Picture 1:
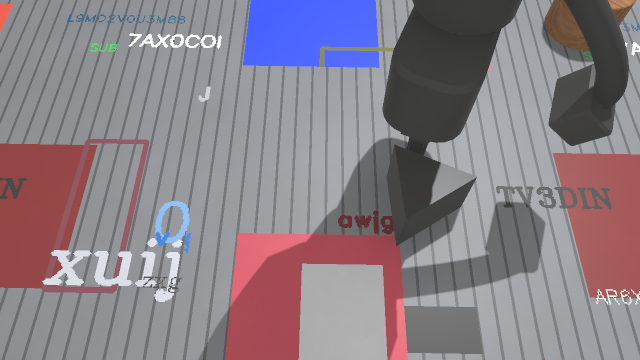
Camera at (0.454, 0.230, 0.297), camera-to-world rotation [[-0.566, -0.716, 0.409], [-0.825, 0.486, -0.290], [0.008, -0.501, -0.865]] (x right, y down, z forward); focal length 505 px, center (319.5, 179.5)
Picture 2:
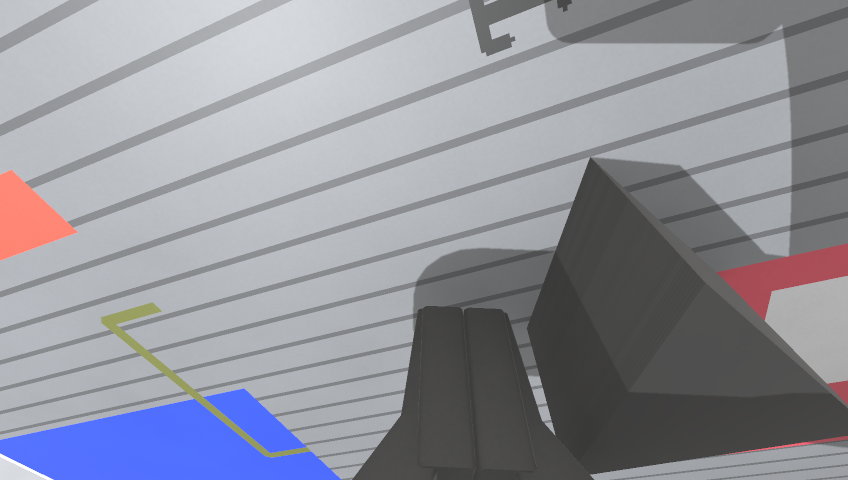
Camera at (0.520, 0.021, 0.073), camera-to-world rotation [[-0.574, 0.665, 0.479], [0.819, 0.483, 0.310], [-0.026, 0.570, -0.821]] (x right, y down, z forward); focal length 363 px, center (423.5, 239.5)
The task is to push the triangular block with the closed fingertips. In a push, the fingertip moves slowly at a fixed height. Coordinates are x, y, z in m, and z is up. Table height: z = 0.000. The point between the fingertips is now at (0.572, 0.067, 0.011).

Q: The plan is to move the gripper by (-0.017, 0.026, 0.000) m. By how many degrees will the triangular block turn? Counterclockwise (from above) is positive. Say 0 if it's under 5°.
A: 46

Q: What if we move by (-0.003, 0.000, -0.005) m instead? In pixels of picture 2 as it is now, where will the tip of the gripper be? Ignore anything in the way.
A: (466, 303)

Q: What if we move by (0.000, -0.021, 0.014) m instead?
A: (382, 335)

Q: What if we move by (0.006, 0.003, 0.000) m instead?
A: (456, 341)

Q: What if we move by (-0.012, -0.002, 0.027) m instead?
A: (503, 398)
